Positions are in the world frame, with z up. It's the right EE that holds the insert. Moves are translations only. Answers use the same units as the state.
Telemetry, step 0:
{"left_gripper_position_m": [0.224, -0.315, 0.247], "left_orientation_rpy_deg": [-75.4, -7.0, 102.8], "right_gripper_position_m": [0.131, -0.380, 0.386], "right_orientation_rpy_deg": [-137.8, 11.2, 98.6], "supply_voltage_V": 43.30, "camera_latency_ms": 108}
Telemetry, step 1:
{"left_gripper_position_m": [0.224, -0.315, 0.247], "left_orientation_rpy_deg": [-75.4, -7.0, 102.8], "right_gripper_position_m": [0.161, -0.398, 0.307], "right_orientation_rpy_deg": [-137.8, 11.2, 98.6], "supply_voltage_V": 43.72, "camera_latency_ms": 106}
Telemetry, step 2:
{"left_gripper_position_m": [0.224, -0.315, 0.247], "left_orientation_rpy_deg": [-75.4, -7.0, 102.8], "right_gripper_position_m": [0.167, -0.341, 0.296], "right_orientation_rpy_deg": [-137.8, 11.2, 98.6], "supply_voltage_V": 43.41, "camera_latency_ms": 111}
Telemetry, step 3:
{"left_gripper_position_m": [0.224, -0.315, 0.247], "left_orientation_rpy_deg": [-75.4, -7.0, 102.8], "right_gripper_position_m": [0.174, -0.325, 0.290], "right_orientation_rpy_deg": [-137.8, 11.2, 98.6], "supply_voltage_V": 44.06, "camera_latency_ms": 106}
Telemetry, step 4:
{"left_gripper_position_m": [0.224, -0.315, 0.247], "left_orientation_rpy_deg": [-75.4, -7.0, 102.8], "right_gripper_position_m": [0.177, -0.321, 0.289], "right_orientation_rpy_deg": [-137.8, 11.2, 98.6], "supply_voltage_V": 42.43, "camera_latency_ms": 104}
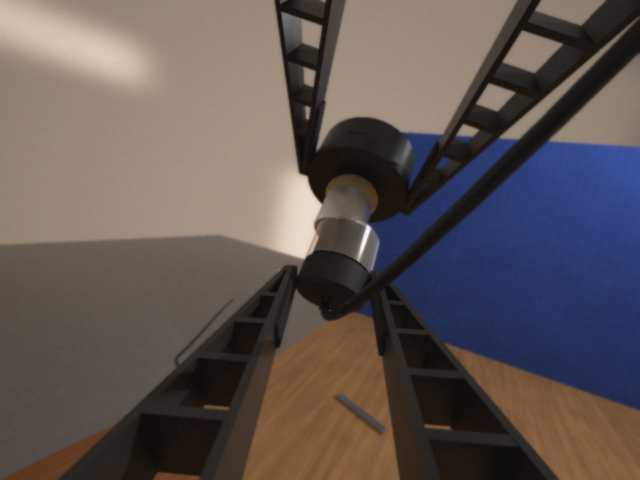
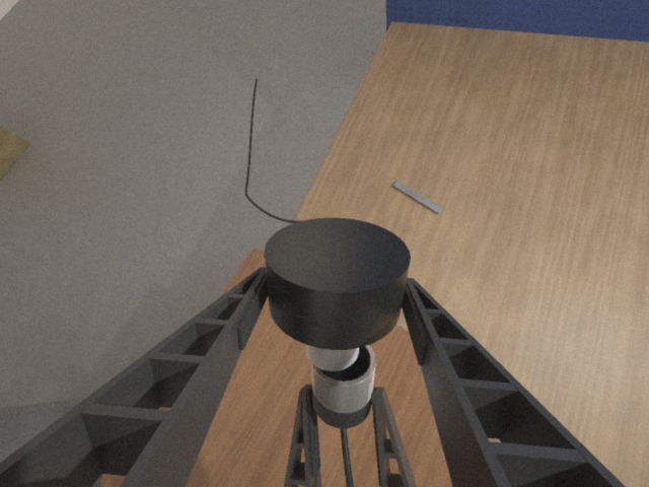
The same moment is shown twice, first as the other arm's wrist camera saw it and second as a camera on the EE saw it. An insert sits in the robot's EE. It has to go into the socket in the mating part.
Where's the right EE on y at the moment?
-0.321 m
